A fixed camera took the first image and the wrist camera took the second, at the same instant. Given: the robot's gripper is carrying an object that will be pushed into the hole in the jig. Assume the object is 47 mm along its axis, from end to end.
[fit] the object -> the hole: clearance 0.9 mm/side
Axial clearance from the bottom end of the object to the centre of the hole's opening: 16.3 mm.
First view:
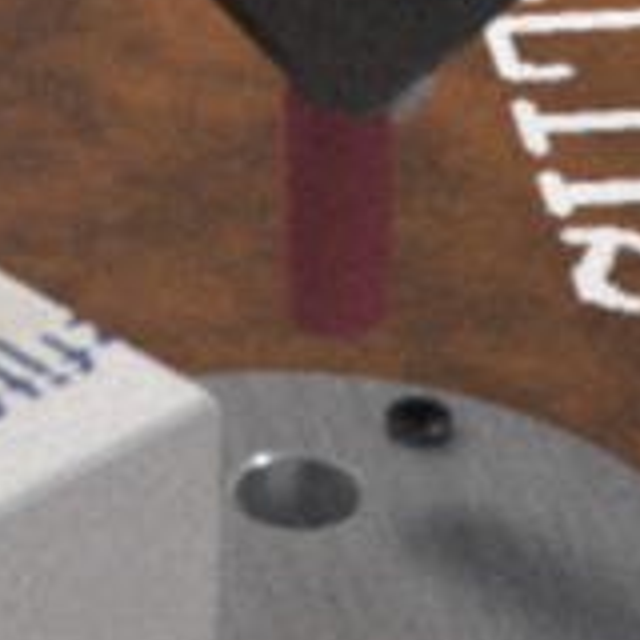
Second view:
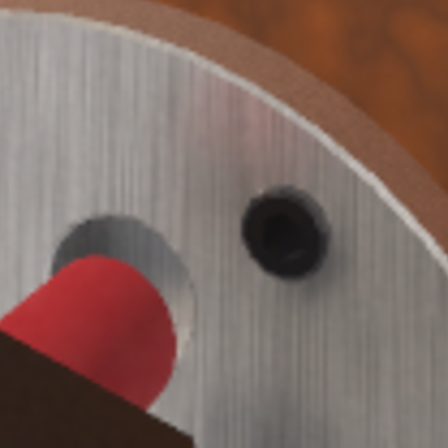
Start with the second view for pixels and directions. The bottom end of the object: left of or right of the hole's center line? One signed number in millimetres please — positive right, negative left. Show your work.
Tip at (108, 331), hole at (118, 297)
Gap along the axis ≈ 16.3 mm
Pushed straight in, it lands at (169, 257)
Its miss has a component of 52.8 px right
Scale that way ≈ 12.44 px/mm
Offset = 52.8 / 12.44 = 4.2 mm
Answer: 4.2
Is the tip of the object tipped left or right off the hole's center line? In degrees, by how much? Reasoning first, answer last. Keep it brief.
Tip at (108, 331)
10 mm back along its center line: (61, 378)
If it were straight, that would be at (63, 387)
The difference has a component of 1.6 px left
At about 14.93 px/mm, that's 1.6 / 14.93 = 0.1 mm
Its back end leans asin(0.1 / 10) = 1° that way, so its tip points right
Answer: right, 1°
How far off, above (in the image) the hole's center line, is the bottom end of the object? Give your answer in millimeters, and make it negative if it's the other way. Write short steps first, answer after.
Tip at (108, 331), hole at (118, 297)
Gap along the axis ≈ 16.3 mm
Pushed straight in, it lands at (169, 257)
Its miss has a component of 47.9 px up in the image
Scale that way ≈ 13.43 px/mm
Offset = 47.9 / 13.43 = 3.6 mm
Answer: 3.6
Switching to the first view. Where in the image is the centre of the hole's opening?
(297, 490)
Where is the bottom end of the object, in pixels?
(336, 313)
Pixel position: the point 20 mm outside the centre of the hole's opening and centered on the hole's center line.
(303, 304)
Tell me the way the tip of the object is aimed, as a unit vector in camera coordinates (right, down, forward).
[0.02, 0.89, 0.45]
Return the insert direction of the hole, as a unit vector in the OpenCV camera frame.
[-0.01, 0.87, 0.49]
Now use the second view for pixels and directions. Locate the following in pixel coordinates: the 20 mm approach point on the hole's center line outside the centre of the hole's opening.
(34, 396)
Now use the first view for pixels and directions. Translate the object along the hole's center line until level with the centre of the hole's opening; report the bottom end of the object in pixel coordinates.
(331, 462)
